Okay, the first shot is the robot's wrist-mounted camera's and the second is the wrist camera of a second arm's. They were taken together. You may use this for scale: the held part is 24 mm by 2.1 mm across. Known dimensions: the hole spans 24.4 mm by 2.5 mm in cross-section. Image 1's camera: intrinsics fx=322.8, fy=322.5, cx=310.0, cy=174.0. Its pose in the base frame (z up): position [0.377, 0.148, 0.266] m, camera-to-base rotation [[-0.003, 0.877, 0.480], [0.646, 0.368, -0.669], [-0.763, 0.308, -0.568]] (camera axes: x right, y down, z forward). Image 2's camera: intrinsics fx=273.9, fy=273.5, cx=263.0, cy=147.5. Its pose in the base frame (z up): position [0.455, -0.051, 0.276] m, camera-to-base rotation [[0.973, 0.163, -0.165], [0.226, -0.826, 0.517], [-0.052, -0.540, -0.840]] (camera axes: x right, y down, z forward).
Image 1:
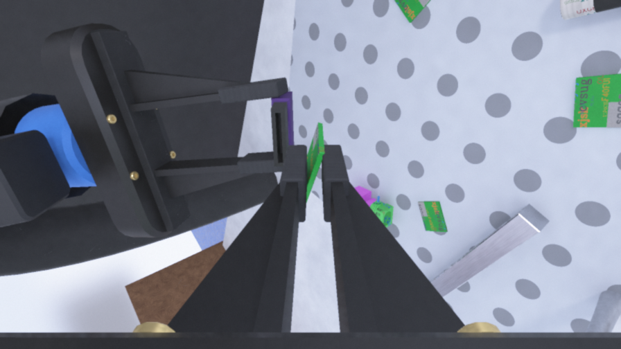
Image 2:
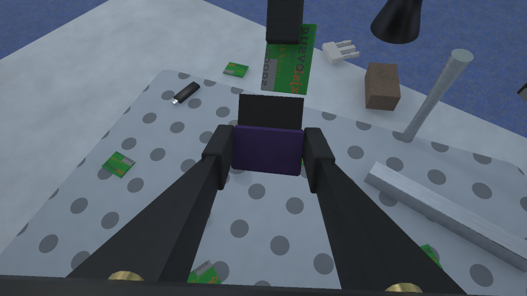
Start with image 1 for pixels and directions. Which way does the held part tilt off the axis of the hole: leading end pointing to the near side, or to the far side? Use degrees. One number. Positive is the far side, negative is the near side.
-4

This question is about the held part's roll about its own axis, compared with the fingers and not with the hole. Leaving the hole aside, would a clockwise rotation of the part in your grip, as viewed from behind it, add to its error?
Yes

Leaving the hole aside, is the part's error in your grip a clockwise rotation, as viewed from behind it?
Yes

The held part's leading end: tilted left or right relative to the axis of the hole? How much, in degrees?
left, 1 deg

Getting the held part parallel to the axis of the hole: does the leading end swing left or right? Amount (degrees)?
right, 1 deg

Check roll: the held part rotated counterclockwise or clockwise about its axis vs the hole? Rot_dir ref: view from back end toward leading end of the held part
clockwise

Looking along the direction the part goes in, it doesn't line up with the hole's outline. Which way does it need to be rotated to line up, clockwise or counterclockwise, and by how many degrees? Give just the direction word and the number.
counterclockwise 18

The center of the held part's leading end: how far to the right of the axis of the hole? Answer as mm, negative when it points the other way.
+16

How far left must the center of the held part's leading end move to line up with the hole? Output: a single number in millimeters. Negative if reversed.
+16
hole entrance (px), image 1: (279,138)
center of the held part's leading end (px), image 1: (312,146)
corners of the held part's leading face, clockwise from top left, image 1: (318,122), (322,123), (306,169), (302,167)
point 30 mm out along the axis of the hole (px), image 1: (271,163)
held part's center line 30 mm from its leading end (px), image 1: (311,178)
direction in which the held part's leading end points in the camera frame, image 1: [0.01, -0.48, 0.88]
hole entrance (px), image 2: (271,96)
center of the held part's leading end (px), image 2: (282,92)
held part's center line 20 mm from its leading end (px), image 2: (288,50)
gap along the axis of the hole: 3 mm
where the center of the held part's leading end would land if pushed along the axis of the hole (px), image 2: (282,98)
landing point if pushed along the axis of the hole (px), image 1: (312,144)

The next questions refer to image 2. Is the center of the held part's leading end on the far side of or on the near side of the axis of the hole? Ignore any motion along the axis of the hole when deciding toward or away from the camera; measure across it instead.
far side

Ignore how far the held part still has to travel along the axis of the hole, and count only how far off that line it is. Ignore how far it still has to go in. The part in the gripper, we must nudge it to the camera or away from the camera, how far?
To the camera, 15 mm.
